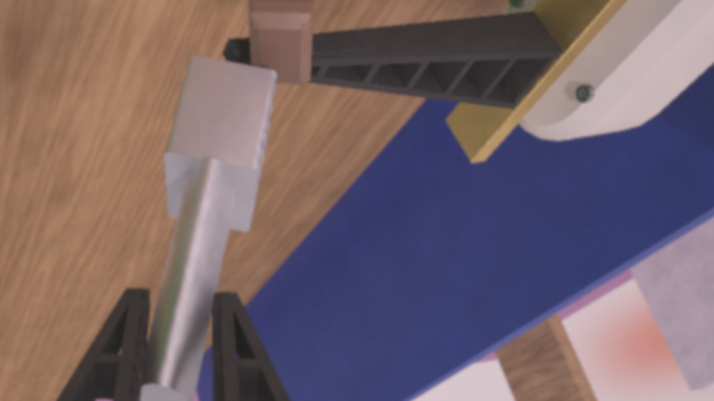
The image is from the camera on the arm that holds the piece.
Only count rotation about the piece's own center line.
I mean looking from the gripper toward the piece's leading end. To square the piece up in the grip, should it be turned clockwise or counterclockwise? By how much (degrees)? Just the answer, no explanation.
Clockwise, 2°
